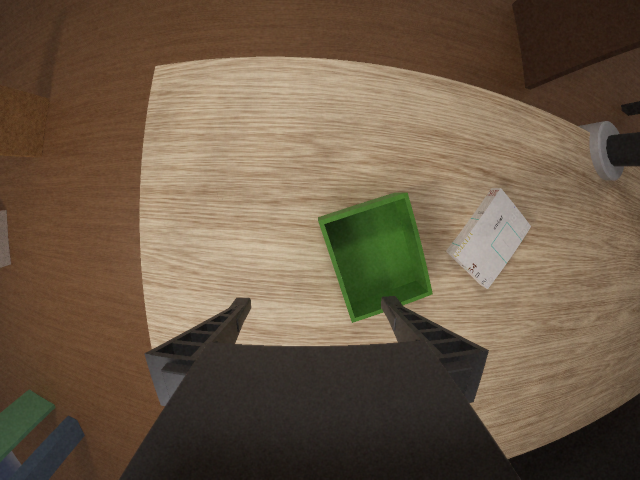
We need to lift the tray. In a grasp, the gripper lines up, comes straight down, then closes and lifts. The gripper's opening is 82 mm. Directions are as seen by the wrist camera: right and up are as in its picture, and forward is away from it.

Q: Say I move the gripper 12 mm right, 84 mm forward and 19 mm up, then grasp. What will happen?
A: It's held firmly, and lifts cleanly.

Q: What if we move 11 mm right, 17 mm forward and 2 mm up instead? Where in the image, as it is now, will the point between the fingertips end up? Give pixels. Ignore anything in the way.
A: (332, 294)

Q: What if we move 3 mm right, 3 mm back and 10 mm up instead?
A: (321, 288)

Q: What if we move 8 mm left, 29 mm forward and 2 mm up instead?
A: (305, 292)

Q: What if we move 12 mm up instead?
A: (316, 285)
